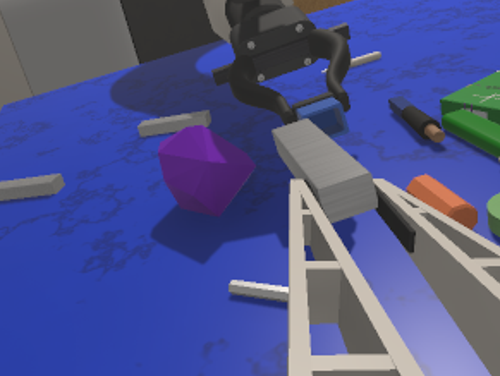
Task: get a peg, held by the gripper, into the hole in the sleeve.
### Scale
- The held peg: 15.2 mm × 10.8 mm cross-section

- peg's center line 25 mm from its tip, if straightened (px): (305, 154)
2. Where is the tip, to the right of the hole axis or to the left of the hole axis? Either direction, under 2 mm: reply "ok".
left
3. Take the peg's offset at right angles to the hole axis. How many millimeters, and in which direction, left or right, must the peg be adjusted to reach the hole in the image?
26.4 mm, right
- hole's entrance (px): (325, 124)
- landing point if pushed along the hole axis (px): (274, 108)
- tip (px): (293, 136)
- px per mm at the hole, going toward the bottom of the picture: 1.9
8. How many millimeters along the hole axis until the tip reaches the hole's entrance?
Unclear from this far: probably 41 to 68 mm. A closer look would settle it.
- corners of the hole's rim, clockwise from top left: (305, 118), (338, 106), (345, 130), (313, 141)
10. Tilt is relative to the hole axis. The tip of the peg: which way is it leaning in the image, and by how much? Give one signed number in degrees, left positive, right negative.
3°
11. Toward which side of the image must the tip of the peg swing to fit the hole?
Right
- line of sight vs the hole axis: 19 deg
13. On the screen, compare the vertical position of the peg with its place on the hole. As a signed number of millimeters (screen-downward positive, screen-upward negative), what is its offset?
-8.2 mm
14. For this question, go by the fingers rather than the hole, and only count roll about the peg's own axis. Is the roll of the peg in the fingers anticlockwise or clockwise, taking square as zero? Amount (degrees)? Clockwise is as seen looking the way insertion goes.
17 deg anticlockwise
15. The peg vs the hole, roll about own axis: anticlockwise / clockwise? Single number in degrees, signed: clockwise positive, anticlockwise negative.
1
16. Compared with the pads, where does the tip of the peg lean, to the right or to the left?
left
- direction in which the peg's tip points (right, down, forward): [-0.08, -0.26, 0.96]
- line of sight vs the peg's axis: 20 deg
